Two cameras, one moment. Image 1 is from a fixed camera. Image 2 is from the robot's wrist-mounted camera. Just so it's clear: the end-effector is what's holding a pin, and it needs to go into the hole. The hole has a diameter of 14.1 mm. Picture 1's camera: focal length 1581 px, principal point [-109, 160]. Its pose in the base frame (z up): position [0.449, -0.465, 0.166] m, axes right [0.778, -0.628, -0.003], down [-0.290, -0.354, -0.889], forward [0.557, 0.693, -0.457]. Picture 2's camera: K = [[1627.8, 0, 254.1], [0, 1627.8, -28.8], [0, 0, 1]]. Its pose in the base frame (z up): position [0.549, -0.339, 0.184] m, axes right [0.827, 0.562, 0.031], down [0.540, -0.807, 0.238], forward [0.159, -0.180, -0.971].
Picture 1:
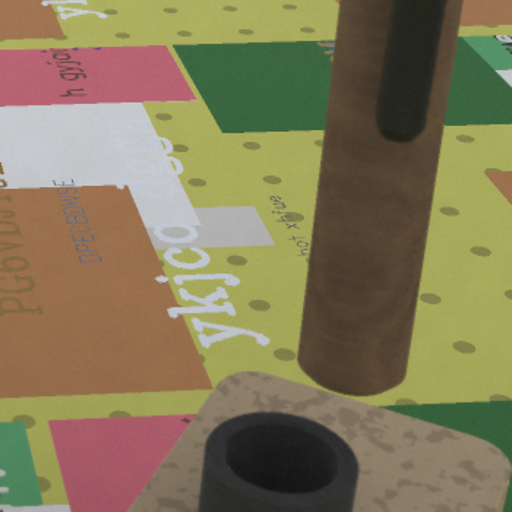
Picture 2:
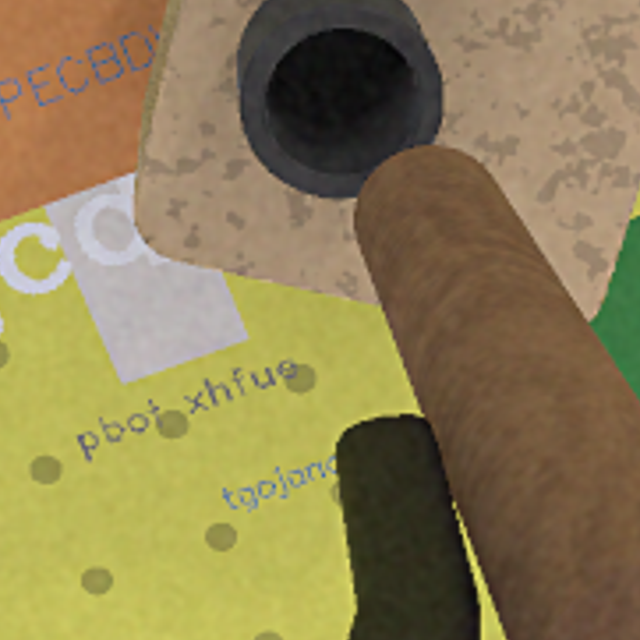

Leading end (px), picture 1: [350, 373]
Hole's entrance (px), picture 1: [281, 454]
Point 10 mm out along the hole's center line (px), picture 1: [290, 389]
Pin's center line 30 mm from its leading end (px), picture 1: [379, 153]
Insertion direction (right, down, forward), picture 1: [0.00, 0.89, 0.46]
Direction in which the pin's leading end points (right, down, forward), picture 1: [0.00, 0.91, 0.41]
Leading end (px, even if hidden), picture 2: [426, 212]
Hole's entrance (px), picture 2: [342, 104]
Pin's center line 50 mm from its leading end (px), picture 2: [588, 533]
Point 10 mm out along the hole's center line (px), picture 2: [352, 141]
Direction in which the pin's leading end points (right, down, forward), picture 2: [-0.08, -0.22, 0.97]
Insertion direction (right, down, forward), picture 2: [-0.03, -0.24, 0.97]
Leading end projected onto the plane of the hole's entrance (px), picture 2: [412, 173]
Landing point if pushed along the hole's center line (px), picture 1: [340, 433]
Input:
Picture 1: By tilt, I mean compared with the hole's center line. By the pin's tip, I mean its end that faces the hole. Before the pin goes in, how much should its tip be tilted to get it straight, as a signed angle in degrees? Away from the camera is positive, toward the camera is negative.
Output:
+3°
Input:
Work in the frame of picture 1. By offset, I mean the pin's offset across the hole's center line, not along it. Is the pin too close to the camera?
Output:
No.
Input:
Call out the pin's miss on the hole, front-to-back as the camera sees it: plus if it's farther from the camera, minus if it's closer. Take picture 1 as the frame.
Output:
+6.7 mm
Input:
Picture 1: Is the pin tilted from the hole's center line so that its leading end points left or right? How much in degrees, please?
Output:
Right, 1 deg
